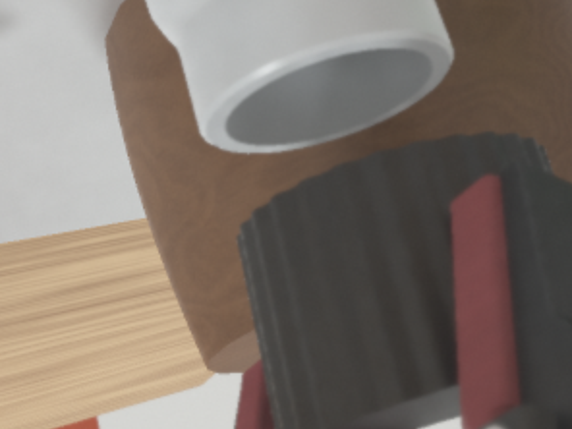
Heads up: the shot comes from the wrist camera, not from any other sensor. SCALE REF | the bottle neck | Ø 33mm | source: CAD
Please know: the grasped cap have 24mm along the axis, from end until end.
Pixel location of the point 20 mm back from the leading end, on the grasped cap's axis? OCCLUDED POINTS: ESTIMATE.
x=441, y=366
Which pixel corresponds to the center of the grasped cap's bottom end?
x=394, y=201
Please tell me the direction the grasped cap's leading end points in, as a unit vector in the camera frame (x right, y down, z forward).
[-0.27, -0.85, 0.44]
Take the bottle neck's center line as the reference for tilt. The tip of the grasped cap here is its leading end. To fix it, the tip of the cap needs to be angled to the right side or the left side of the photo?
It needs to be angled to the left side.
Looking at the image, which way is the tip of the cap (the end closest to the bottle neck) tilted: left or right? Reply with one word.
right
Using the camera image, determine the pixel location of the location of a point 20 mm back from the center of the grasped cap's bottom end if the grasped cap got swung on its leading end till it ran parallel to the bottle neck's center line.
x=449, y=364
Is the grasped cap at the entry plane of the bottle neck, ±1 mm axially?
No
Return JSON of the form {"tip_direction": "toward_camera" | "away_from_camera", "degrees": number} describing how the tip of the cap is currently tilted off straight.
{"tip_direction": "away_from_camera", "degrees": 3}
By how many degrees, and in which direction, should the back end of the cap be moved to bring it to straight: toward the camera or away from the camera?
3°, away from the camera
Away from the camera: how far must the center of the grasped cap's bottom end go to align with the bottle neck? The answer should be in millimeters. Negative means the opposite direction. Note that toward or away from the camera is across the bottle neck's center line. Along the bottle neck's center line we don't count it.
-3
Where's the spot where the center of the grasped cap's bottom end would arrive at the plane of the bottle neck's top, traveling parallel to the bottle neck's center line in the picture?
x=360, y=99
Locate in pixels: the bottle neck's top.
x=331, y=100
